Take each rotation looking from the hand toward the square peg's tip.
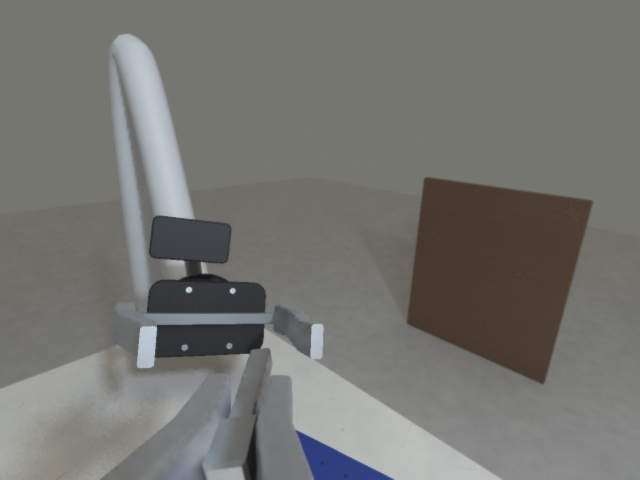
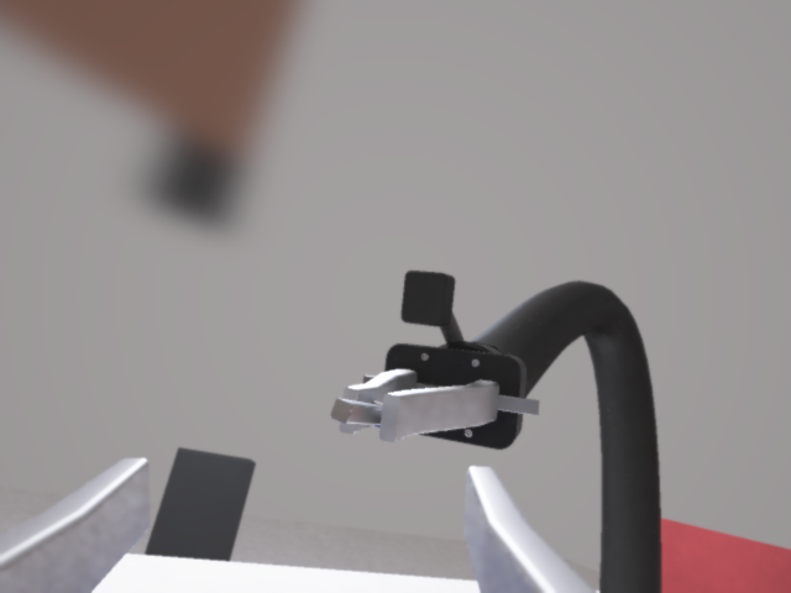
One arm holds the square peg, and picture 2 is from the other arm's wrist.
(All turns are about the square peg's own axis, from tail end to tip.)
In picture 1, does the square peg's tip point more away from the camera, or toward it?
away
